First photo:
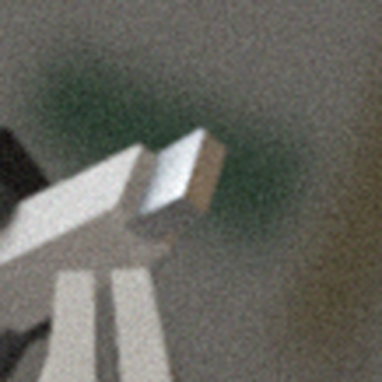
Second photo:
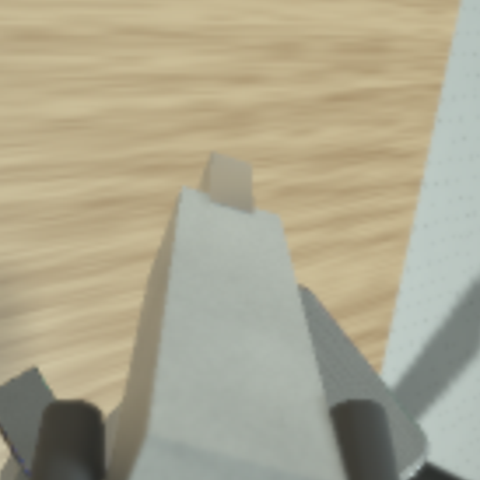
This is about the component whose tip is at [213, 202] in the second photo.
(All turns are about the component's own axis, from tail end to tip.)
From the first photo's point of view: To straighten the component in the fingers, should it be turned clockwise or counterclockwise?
clockwise
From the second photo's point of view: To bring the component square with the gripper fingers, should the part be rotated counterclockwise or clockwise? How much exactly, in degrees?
19 degrees counterclockwise
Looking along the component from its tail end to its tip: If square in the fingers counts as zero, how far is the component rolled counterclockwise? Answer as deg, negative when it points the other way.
-19
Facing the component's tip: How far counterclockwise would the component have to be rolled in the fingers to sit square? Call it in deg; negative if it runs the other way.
-19
